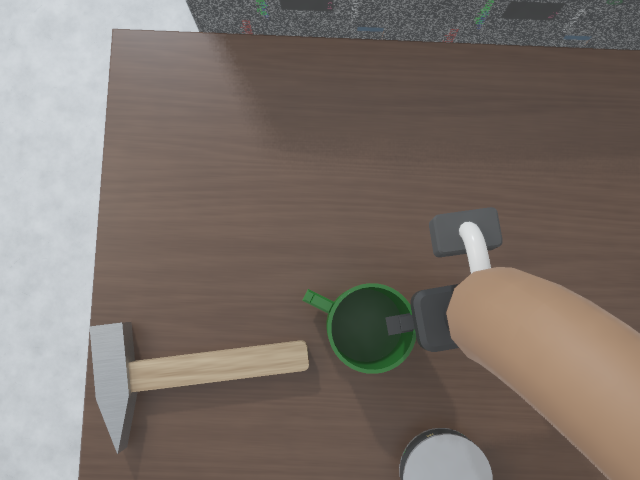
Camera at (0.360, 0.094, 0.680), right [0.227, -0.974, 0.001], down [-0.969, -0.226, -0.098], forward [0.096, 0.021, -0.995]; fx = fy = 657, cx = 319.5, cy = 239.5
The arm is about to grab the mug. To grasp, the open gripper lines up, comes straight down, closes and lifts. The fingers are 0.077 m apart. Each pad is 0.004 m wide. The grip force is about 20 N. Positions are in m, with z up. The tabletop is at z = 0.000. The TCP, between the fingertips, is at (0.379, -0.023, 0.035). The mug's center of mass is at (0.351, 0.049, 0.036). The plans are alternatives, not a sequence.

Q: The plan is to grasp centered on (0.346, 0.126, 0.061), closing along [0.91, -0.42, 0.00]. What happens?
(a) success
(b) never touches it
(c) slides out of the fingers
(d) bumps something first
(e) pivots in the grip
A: b

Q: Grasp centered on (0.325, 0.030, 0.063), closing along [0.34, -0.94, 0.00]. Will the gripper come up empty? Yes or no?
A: Yes

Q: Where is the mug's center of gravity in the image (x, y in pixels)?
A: (362, 323)

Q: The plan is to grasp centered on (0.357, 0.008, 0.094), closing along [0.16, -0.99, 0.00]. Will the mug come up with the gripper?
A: No.

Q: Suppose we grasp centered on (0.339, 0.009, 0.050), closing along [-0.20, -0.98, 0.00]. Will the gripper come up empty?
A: No

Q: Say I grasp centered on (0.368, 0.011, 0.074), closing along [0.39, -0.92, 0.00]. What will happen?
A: It's held firmly, and lifts cleanly.

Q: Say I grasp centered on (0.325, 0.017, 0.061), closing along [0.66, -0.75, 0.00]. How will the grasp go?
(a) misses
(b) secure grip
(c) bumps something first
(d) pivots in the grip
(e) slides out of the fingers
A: e

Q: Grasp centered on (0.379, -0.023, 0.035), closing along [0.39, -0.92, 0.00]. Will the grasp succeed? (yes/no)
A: yes

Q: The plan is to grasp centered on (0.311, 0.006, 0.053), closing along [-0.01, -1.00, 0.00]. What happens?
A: A finger hits the mug on the way in.

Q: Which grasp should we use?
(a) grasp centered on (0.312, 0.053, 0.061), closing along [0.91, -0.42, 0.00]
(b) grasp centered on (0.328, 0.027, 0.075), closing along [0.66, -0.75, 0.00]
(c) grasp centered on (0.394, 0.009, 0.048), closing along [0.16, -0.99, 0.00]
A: (a)
